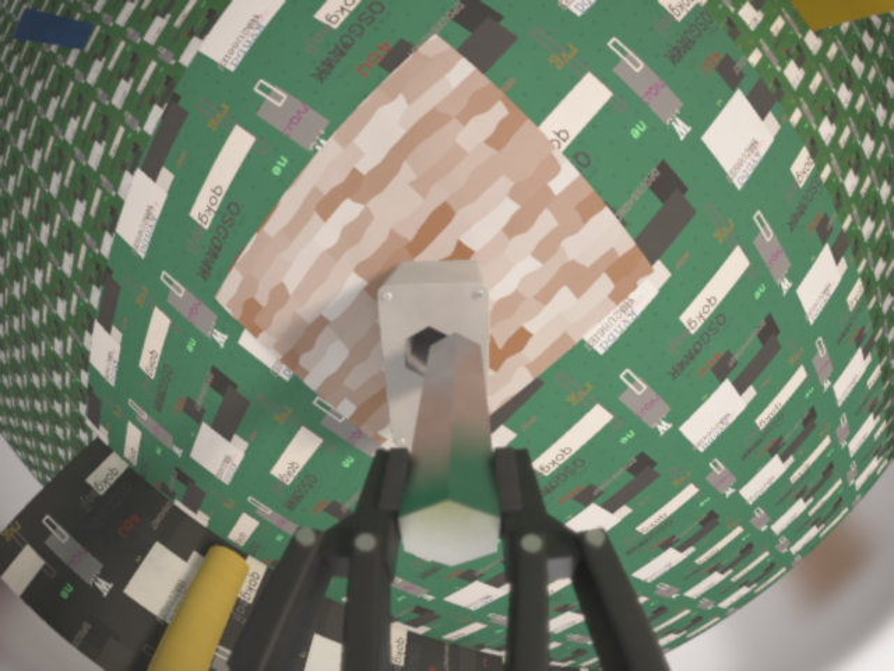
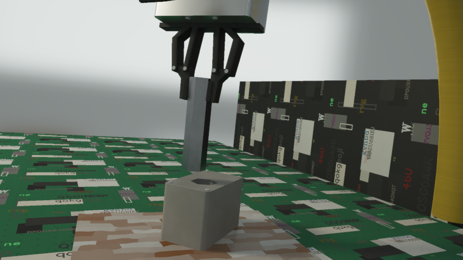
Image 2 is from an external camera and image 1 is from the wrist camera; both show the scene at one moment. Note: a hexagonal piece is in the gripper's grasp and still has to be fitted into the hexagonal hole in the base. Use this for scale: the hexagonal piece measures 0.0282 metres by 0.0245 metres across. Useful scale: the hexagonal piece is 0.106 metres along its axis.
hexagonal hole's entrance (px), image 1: (430, 354)
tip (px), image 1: (455, 358)
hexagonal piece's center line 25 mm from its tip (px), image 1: (455, 383)
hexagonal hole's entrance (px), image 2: (204, 181)
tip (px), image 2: (193, 168)
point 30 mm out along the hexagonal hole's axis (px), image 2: (206, 156)
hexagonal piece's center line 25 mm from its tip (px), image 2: (195, 147)
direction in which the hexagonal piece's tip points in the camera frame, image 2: [-0.10, 0.99, 0.08]
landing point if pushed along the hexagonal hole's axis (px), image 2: (192, 180)
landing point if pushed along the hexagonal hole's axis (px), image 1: (456, 347)

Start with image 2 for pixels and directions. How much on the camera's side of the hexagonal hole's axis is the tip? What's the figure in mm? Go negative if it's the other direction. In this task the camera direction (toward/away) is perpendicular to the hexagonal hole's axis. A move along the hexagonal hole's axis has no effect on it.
-3.1

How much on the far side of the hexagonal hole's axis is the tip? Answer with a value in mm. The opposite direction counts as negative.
3.1

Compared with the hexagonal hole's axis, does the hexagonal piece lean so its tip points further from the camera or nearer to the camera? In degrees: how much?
0 degrees

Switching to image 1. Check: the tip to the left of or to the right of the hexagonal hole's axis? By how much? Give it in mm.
13.1 mm right

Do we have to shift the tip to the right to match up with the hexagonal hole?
no
